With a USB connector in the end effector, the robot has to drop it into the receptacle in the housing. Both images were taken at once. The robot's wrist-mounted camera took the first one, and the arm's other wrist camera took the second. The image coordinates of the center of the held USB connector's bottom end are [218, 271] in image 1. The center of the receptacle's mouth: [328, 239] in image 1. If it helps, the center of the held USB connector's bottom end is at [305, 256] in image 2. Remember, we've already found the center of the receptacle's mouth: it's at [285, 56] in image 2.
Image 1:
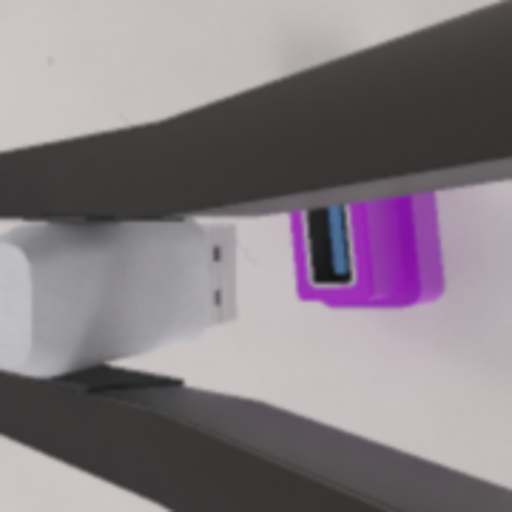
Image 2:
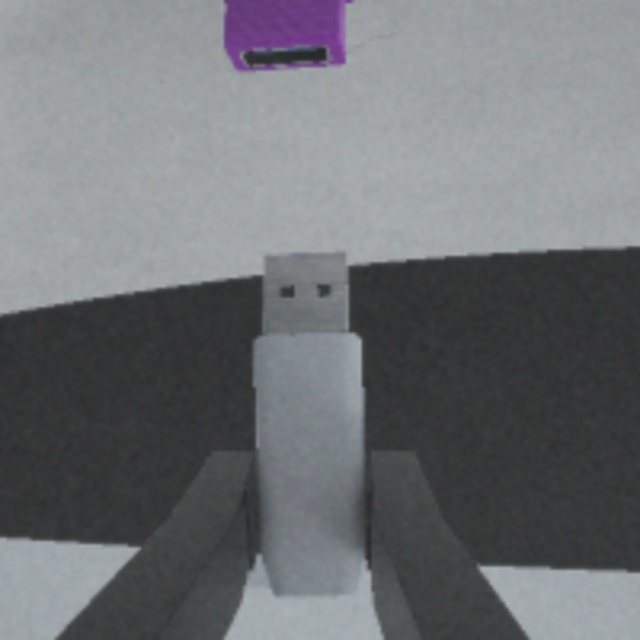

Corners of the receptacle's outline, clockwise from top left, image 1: [303, 196], [344, 193], [353, 283], [312, 284]
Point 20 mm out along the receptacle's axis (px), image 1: [270, 244]
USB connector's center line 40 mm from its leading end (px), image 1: [48, 297]
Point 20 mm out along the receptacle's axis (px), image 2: [284, 175]
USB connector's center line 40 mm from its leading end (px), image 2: [312, 530]
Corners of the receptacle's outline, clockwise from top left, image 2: [240, 52], [325, 46], [329, 60], [248, 66]
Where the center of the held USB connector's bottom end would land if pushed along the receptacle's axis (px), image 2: [306, 59]
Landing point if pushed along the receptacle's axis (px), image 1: [316, 260]
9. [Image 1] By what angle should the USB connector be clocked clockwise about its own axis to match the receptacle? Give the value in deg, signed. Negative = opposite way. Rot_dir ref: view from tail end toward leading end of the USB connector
-5
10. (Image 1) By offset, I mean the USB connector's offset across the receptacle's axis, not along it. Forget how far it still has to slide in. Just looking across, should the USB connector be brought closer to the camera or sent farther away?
closer
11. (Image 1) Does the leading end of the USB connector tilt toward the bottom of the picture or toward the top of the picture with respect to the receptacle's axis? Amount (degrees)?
Up, 1 degree
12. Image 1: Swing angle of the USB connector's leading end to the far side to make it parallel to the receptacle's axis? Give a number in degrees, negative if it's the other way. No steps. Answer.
0
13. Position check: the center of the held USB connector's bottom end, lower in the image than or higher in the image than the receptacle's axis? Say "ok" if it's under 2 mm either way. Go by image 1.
Lower
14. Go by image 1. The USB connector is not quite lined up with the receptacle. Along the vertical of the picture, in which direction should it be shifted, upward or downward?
Upward
